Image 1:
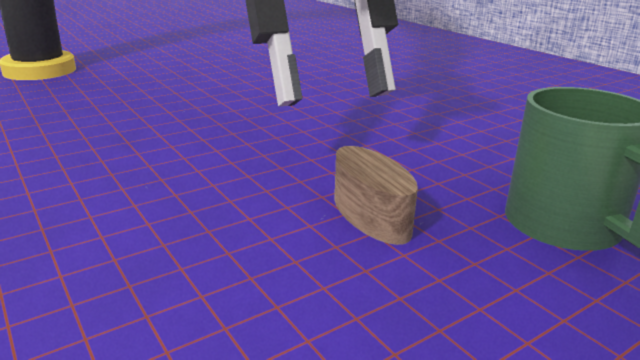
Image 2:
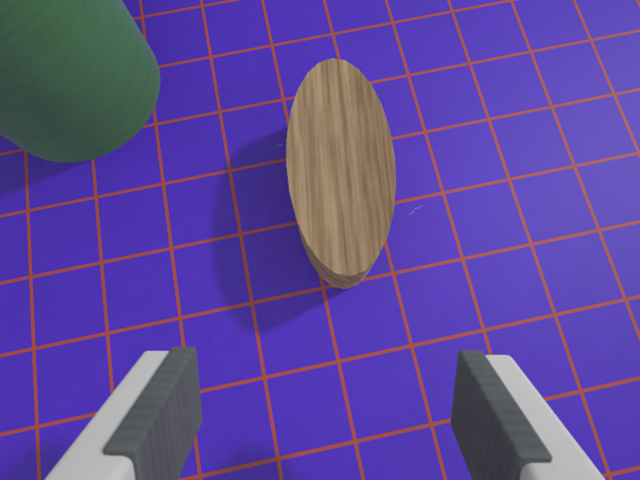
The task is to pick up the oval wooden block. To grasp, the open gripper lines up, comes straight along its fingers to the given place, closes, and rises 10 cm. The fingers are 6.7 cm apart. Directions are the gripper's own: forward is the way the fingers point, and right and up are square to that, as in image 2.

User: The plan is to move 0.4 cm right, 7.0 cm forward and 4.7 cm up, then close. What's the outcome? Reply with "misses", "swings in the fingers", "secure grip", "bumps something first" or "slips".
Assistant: secure grip

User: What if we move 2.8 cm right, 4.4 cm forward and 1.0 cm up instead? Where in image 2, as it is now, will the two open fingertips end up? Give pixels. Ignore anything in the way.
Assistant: [311, 285] and [499, 287]

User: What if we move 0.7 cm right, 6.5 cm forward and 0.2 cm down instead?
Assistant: [262, 293] and [423, 295]
